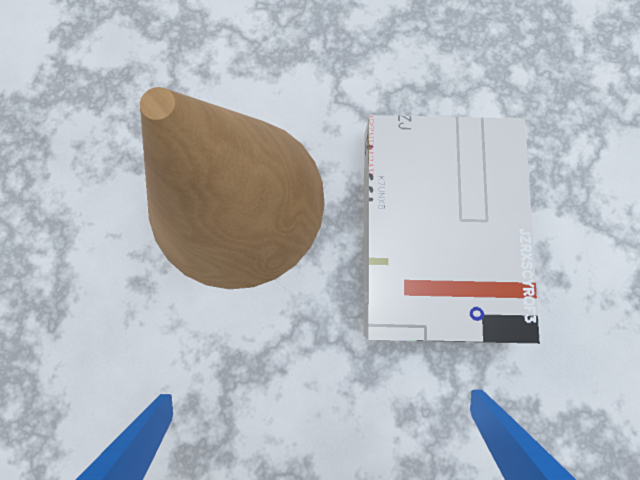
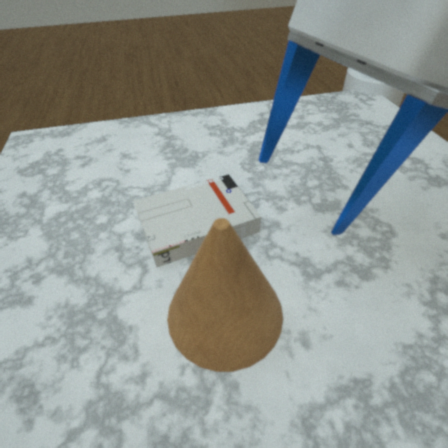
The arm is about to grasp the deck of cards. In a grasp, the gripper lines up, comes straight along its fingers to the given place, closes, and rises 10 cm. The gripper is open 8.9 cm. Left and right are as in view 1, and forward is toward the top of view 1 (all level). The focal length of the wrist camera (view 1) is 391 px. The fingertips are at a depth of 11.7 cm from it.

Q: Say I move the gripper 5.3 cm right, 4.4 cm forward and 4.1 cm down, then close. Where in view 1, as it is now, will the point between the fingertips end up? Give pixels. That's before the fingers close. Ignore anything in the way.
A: (446, 267)

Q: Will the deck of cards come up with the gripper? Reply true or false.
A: true
